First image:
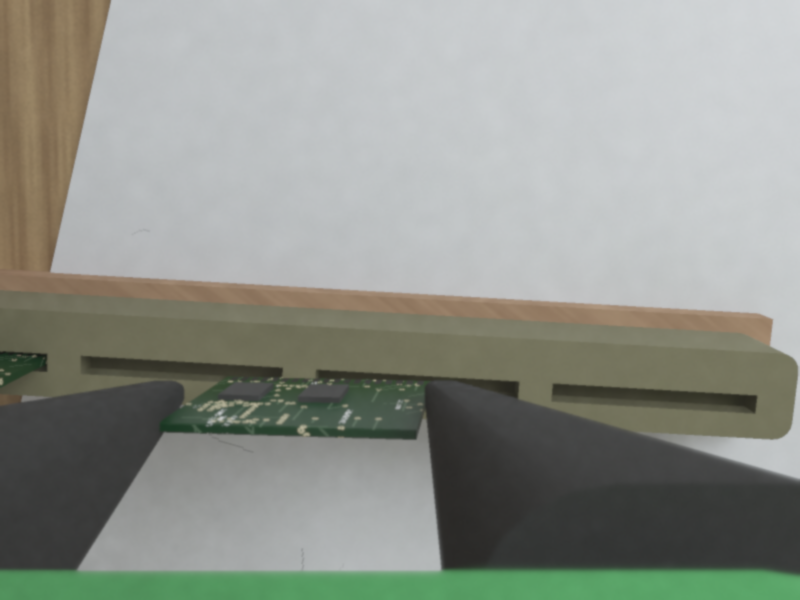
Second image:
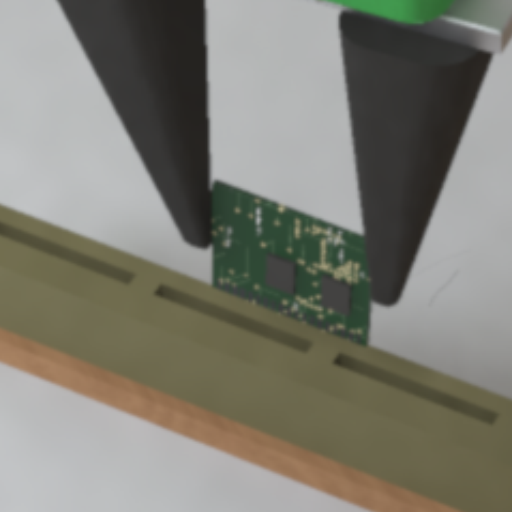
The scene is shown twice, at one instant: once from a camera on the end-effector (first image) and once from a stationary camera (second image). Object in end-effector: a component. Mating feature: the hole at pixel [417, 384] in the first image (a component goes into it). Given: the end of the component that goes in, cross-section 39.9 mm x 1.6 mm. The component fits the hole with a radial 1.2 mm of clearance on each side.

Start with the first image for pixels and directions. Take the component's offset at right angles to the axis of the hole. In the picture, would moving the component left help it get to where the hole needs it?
No
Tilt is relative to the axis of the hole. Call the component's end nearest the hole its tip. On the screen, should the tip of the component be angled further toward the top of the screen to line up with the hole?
Yes
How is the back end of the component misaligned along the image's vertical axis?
Tilted up
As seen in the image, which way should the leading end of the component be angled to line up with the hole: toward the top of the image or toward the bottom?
top
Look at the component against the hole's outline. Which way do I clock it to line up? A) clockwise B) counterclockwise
A
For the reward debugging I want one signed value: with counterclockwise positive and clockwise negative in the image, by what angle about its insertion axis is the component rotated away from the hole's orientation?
3°
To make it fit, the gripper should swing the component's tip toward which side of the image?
Left
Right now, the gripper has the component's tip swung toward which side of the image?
Right
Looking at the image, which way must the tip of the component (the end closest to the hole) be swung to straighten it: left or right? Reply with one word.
left
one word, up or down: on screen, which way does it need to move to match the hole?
down
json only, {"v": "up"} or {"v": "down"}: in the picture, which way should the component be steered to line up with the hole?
{"v": "down"}
